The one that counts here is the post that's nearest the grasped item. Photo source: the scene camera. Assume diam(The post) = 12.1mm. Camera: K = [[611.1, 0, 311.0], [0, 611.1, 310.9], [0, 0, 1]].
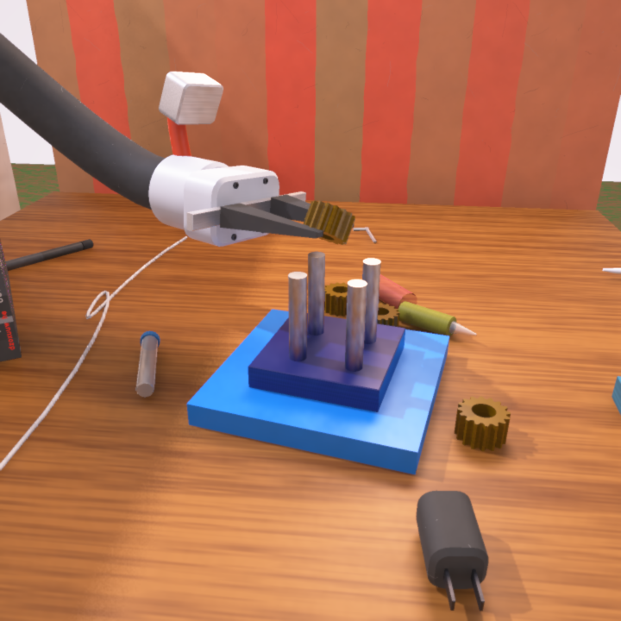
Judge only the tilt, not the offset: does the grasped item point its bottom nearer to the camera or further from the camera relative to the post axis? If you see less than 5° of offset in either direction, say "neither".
Nearer
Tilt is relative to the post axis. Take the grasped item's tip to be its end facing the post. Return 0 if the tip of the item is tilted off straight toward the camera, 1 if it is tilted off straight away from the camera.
0
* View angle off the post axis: 69.3°
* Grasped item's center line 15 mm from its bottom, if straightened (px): [324, 215]
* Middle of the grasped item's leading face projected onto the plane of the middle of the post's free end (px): [323, 252]
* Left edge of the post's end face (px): [308, 254]
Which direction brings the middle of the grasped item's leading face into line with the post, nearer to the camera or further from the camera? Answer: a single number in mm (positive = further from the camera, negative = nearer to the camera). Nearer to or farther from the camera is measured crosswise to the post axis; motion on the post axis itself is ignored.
-4
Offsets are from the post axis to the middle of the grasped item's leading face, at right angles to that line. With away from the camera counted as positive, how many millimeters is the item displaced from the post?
4 mm
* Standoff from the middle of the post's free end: 12 mm
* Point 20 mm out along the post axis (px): [316, 227]
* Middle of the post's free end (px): [316, 254]
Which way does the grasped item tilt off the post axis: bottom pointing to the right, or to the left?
Left
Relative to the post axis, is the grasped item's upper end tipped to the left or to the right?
Right
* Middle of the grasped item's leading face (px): [323, 236]
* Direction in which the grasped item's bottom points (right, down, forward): [-0.34, 0.94, -0.06]
